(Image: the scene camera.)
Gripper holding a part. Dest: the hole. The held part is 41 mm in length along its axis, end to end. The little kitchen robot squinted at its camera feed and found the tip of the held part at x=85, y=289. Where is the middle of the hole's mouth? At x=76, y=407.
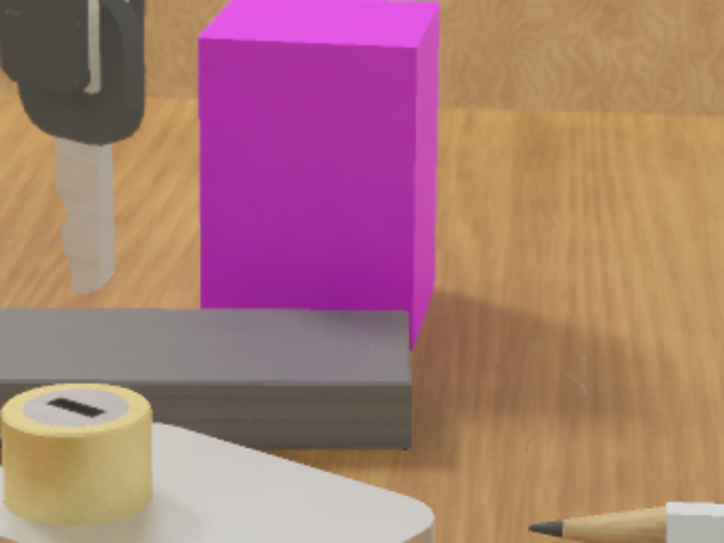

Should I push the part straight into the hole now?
No. Move the part 1.6 mm left and 3.5 mm away from the camera. Then guide it straight in.
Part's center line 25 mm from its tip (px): x=80, y=109
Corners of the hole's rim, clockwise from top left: x=43, y=403, x=60, y=397, x=109, y=411, x=92, y=418
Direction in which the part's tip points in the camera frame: [-0.03, 0.95, 0.31]
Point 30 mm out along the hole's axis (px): x=70, y=198
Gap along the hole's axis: 18.2 mm
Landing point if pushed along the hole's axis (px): x=88, y=416
